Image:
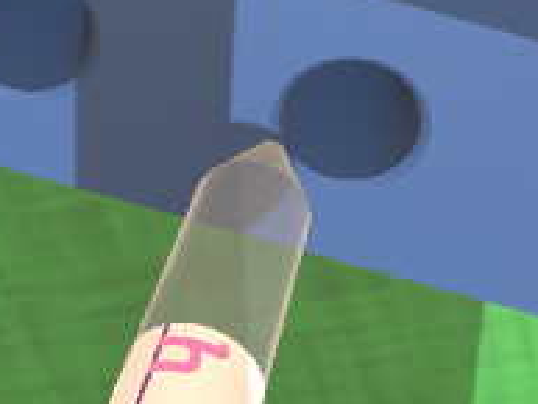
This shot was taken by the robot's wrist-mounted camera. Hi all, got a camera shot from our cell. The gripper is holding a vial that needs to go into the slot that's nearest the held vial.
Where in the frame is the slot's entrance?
[350, 126]
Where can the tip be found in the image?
[271, 152]
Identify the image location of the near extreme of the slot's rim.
[351, 64]
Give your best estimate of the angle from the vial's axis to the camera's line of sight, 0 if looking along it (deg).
35°
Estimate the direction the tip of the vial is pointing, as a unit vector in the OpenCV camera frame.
[0.27, -0.44, 0.86]
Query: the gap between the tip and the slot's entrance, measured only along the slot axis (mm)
3.1 mm
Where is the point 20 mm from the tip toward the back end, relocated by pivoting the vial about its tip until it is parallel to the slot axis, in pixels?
[263, 285]
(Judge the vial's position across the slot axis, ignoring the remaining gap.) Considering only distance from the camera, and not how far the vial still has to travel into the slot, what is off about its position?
It is too far from the camera
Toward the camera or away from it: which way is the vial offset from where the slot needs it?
Away
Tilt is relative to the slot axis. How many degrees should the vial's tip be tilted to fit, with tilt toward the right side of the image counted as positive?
-9°
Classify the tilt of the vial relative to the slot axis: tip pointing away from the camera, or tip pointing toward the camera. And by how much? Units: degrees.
0°
